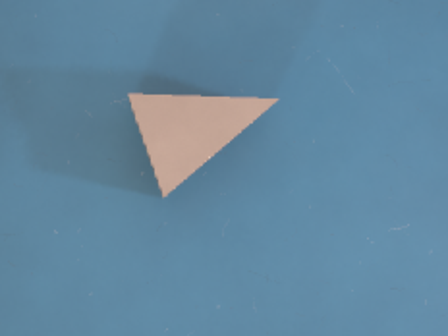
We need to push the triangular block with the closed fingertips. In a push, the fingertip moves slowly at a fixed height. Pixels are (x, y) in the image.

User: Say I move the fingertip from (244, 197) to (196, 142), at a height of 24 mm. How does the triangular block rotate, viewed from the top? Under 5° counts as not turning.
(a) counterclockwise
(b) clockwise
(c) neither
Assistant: c
